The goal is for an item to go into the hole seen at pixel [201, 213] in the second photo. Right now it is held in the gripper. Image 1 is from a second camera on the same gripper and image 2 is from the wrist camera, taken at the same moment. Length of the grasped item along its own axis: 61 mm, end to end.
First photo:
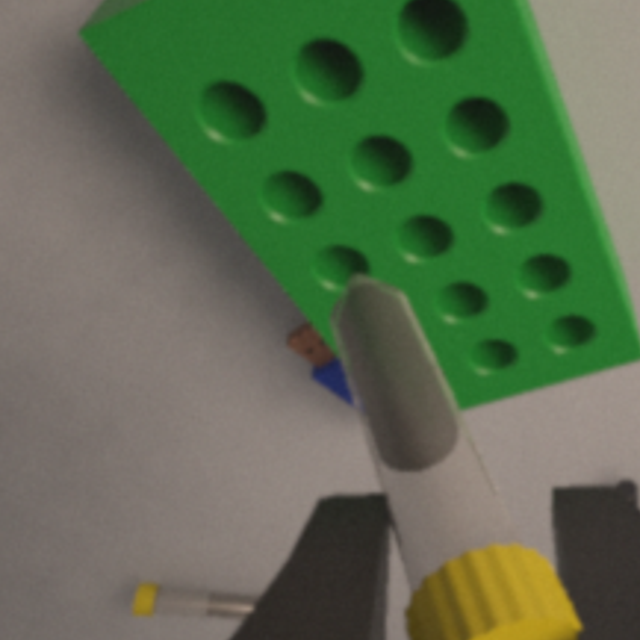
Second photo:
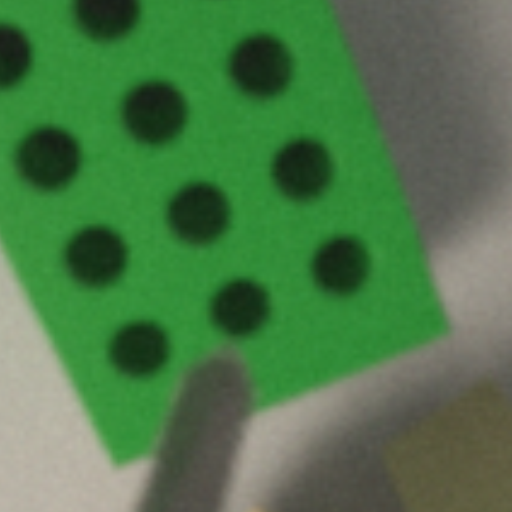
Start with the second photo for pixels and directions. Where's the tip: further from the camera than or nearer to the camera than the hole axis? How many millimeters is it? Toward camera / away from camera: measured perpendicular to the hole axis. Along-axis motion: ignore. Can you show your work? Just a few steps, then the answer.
The second photo: tip at (230, 349), hole at (201, 213)
The first photo: tip at (357, 282), hole at (380, 164)
Let g be the gap along the axis, d the offset away from the second photo's camera, and s the offset to the right in the second photo
s ≈ -1.6 mm
In the second photo it looks 18.7 mm out along the axis: 0.31 g + 0.95 d + 0.01 s = 18.7
In the first photo it looks 16.4 mm out along the axis: 0.54 g - 0.76 d + 0.37 s = 16.4
Solving: g = 40.6 mm, d = 6.5 mm
Answer: Further, 6.5 mm
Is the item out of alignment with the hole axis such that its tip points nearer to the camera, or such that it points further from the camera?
Nearer
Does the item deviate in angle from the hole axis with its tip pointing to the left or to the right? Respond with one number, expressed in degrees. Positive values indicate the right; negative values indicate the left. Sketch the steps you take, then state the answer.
Tip at (230, 349)
30 mm back along its center line: (181, 499)
If it were straight, that would be at (260, 462)
The difference has a component of 87.2 px to the left
At about 9.07 px/mm, that's 87.2 / 9.07 = 9.6 mm
Its back end leans asin(9.6 / 30) = 19° that way, so its tip points to the right
Answer: +19
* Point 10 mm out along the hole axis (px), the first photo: (377, 196)
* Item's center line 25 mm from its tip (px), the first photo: (398, 389)
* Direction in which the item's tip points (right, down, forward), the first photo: [-0.32, -0.54, 0.78]
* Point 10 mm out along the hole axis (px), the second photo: (207, 231)
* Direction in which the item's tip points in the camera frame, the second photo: [0.30, -0.48, 0.83]
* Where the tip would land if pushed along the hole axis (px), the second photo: (202, 250)
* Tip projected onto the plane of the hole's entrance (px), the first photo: (376, 131)
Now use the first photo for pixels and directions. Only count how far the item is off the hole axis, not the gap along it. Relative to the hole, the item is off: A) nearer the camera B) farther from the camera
A
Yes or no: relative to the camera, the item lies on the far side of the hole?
No
